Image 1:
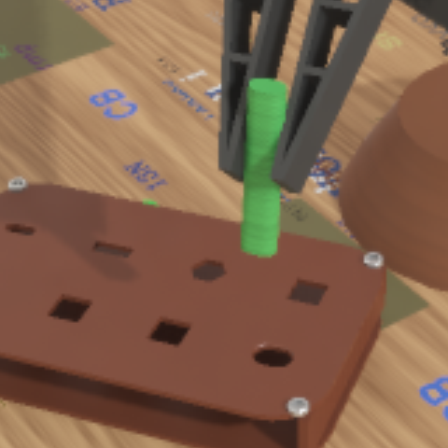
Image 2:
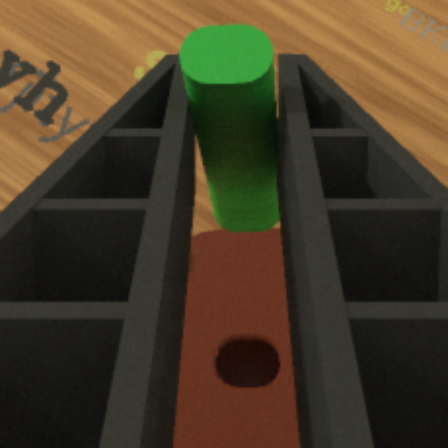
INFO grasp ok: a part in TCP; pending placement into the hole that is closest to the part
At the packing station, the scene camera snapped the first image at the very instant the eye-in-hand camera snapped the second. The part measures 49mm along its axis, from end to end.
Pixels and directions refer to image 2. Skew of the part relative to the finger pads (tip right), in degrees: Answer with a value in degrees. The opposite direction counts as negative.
3
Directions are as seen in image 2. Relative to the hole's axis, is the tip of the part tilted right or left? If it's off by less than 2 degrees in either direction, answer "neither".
right
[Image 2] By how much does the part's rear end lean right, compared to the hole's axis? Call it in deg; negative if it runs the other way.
-3
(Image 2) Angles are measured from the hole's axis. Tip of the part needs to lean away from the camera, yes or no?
No
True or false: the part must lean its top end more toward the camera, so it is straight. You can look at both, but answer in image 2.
False
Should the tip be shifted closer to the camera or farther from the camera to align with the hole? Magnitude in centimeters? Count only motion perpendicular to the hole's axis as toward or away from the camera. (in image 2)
closer, 0.89 cm
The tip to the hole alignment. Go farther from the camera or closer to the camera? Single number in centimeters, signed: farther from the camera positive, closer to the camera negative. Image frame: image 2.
-0.89
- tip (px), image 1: [258, 247]
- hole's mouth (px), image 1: [272, 355]
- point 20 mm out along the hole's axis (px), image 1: [271, 300]
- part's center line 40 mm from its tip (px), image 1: [266, 116]
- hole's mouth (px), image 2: [247, 361]
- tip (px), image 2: [247, 208]
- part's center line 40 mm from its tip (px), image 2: [231, 88]
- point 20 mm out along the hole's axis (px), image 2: [248, 325]
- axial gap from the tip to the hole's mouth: 4.47 cm
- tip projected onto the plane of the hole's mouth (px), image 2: [245, 308]
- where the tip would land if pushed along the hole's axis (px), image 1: [262, 376]
